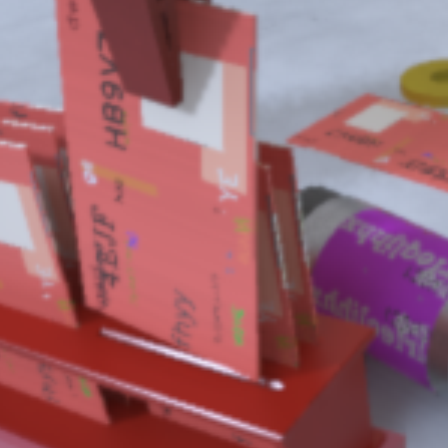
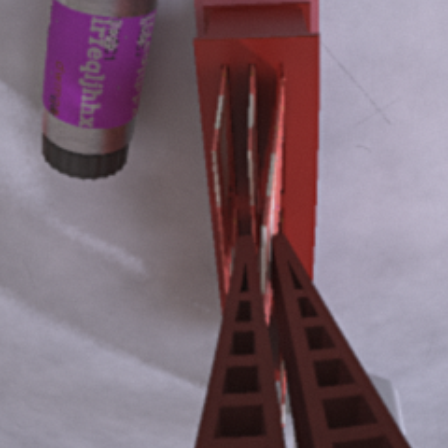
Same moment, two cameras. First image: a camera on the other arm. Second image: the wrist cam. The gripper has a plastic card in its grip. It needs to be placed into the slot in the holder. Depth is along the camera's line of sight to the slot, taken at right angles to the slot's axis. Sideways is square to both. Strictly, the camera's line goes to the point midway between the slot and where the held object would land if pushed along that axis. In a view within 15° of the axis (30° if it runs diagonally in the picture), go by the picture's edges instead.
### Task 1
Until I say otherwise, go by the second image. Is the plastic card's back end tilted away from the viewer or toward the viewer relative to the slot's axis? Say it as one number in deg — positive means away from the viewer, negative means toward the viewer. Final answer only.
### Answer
-6
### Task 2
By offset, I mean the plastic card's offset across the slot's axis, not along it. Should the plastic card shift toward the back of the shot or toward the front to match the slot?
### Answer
Toward the front
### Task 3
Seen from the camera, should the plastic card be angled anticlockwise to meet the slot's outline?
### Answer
Yes
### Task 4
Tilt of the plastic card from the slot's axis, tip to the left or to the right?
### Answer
Right
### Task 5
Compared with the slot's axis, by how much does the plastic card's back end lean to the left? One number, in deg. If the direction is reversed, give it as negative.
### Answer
+4
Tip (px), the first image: (167, 341)
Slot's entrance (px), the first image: (183, 358)
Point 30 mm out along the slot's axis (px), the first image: (158, 252)
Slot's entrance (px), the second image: (280, 133)
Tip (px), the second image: (280, 148)
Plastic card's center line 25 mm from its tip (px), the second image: (277, 184)
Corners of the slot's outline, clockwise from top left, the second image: (277, 66), (281, 66), (283, 191), (279, 191)
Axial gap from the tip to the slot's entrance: 3.9 mm
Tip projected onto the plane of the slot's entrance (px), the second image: (280, 142)
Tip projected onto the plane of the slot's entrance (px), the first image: (171, 353)
